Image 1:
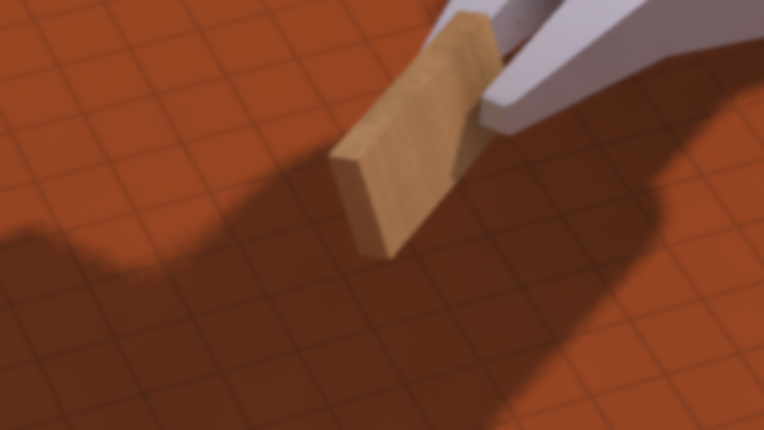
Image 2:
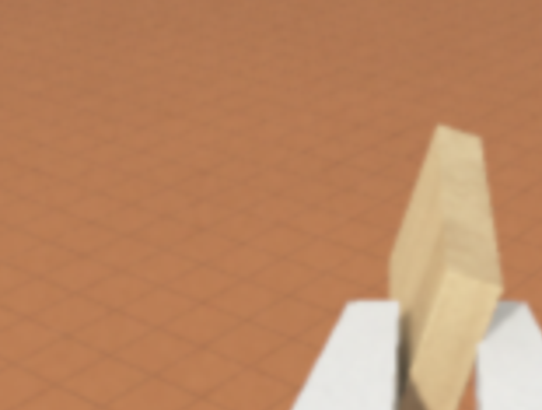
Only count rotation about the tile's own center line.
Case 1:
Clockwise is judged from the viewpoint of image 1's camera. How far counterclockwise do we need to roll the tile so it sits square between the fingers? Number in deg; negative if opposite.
-19
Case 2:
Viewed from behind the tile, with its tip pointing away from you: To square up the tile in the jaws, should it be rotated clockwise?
No
